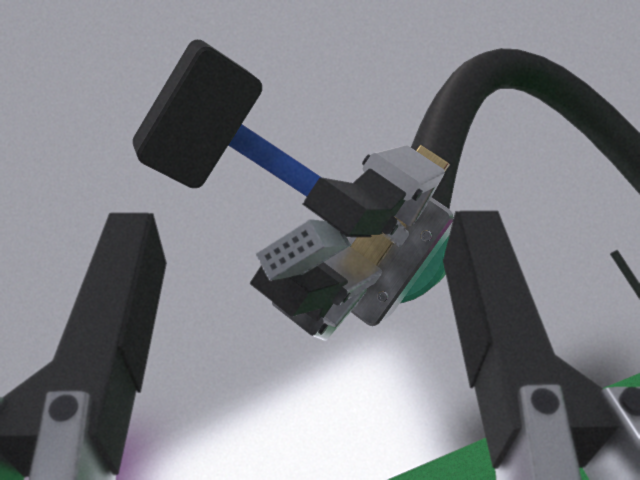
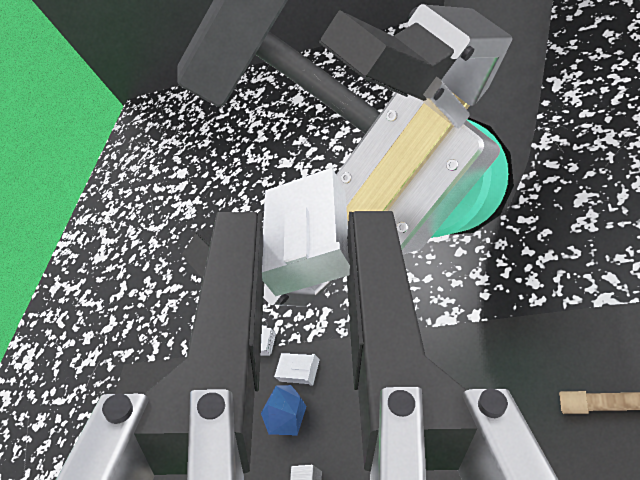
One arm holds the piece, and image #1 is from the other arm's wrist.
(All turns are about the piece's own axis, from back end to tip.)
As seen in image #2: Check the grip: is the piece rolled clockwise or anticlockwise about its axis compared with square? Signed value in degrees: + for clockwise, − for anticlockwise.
-24

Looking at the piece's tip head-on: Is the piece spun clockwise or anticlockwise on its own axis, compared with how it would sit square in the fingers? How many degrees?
clockwise, 24 deg

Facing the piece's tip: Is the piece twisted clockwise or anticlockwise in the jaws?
clockwise

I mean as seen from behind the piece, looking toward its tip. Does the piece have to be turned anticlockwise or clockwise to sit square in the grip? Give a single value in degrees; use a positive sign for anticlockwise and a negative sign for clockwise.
-24
